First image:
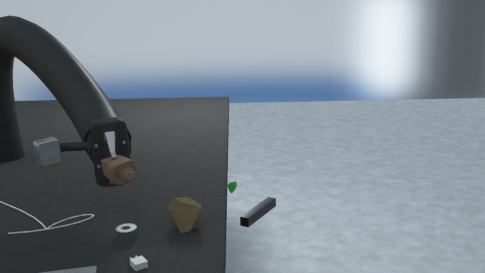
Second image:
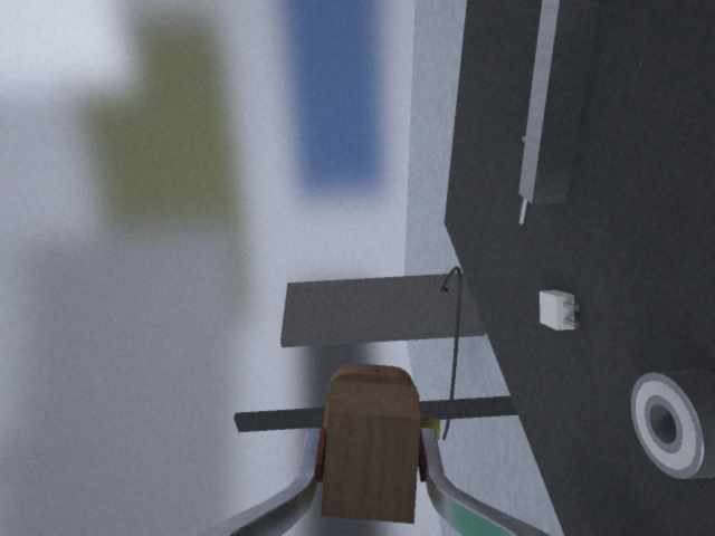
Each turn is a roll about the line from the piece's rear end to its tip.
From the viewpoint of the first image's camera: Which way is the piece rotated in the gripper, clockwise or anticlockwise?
anticlockwise
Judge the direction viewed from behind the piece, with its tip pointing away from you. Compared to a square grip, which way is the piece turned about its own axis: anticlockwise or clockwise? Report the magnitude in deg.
clockwise, 4.6°
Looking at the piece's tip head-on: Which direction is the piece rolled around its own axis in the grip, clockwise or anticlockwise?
anticlockwise
